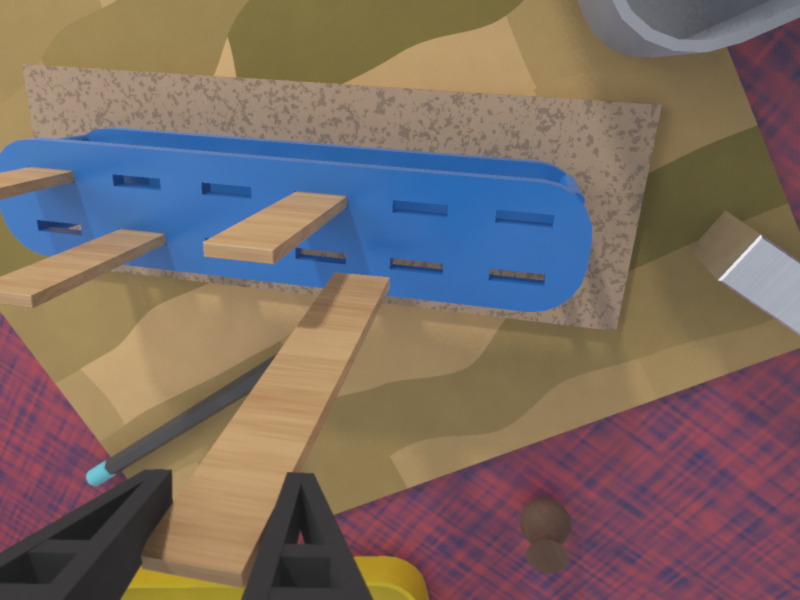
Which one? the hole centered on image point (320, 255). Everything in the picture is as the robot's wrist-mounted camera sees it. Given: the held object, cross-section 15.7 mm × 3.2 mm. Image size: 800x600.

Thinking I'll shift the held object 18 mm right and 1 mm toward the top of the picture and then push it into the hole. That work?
No. That move goes the wrong way. Tilt the held object's rear end 7 degrees toward the top of the picture, pivoting on its leading end. Shift the held object 18 mm left and 1 mm toward the top of the picture. Then slide it straight in.

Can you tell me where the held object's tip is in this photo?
(362, 279)

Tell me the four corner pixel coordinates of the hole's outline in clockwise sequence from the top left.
(295, 247), (345, 252), (345, 264), (295, 259)

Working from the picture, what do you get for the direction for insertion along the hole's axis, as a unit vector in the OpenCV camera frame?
[0.18, -0.35, 0.92]

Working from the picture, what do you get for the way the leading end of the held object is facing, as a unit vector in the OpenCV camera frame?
[0.20, -0.46, 0.87]

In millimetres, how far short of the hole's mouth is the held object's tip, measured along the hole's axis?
18 mm

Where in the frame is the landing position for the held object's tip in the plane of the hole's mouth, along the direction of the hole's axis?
(376, 261)

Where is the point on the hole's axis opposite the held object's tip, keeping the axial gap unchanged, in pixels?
(301, 273)

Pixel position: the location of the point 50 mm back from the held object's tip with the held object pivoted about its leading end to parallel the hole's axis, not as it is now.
(302, 358)
